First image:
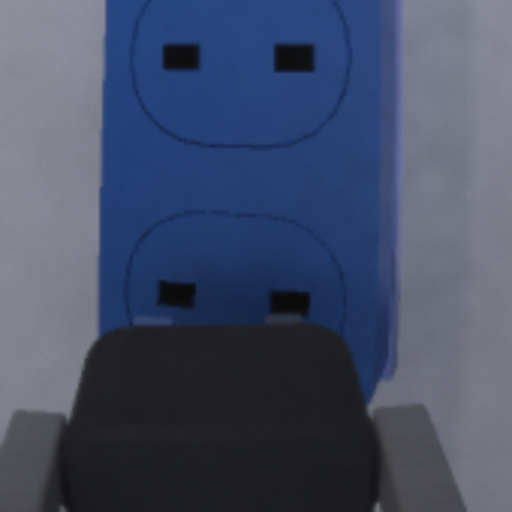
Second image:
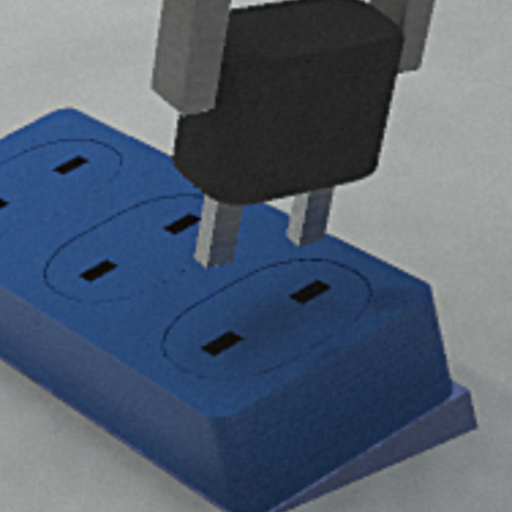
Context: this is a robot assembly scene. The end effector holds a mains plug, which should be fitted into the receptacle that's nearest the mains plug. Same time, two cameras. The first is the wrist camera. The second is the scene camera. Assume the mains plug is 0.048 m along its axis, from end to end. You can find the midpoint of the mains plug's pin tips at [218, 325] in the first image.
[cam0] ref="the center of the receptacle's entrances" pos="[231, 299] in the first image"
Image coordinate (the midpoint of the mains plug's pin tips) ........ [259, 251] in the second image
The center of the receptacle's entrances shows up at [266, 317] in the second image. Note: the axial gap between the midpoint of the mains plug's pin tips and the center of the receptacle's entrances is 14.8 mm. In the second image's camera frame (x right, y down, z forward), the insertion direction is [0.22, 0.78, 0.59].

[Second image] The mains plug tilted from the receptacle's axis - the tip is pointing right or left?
Left
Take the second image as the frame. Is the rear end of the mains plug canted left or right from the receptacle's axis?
Right
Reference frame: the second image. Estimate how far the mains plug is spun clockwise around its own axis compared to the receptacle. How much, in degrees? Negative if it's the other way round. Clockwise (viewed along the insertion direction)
0
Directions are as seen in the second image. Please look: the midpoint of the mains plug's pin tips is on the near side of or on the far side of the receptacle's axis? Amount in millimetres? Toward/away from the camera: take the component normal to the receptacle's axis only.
0 mm
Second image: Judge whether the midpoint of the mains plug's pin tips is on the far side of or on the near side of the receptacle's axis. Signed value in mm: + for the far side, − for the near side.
0
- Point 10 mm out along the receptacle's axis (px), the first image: [215, 312]
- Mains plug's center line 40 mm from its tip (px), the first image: [219, 462]
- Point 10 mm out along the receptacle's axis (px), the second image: [254, 274]
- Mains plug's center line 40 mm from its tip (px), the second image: [294, 64]
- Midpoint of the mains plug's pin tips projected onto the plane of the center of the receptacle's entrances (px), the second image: [276, 314]
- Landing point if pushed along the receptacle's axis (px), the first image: [241, 305]
